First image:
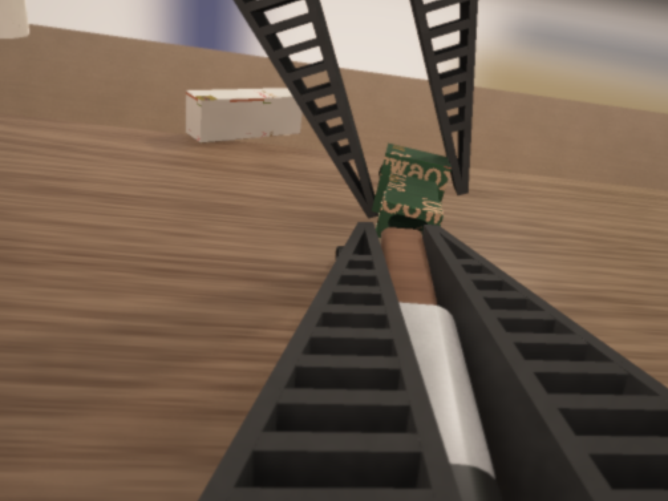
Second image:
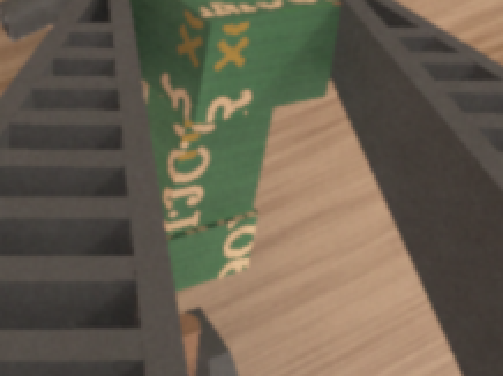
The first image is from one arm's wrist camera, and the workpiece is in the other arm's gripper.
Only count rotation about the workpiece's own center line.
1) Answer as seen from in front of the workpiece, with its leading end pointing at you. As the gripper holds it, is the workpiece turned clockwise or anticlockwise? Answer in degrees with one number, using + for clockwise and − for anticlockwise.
+28.1
